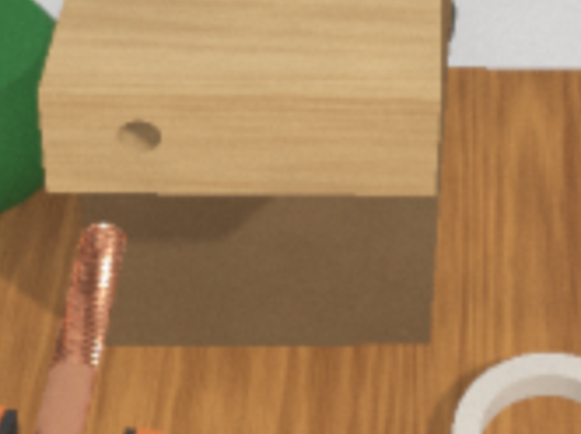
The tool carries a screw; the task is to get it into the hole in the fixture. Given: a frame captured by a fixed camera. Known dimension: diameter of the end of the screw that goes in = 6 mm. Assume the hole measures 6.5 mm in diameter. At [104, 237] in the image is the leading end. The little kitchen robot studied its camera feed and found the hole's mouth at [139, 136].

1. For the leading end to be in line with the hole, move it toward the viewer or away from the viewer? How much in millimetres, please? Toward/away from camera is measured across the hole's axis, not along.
7 mm away
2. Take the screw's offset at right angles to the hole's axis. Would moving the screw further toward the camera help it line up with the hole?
No
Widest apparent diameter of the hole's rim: 44 px
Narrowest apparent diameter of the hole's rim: 31 px
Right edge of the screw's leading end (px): [125, 240]
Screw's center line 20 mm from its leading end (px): [76, 358]
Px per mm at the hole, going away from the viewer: 4.9
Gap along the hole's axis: 26 mm
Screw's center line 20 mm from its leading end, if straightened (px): [78, 359]
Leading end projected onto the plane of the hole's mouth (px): [132, 101]
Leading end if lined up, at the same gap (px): [111, 274]
